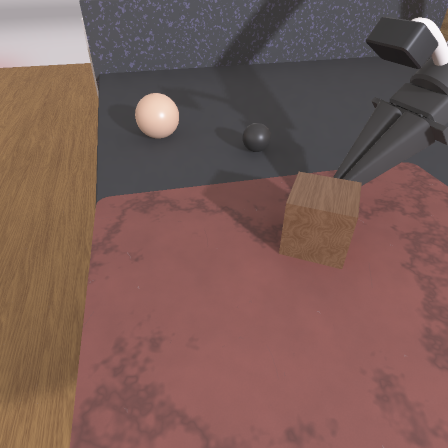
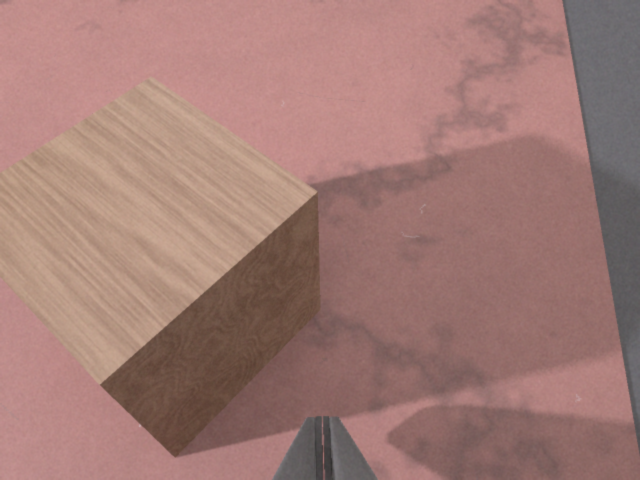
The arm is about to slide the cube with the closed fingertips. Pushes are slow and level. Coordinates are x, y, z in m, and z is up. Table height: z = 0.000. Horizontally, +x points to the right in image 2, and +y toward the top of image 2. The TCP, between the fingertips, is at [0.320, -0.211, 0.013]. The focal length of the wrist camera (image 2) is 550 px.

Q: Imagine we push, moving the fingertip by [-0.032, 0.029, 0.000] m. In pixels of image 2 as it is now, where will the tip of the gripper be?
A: [208, 327]

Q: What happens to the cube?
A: It slides along with almost no turn.

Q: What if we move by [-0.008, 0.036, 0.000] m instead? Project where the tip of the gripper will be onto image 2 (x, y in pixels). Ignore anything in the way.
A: [296, 302]

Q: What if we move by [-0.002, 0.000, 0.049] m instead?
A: [308, 359]

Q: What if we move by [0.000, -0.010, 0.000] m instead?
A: [322, 473]
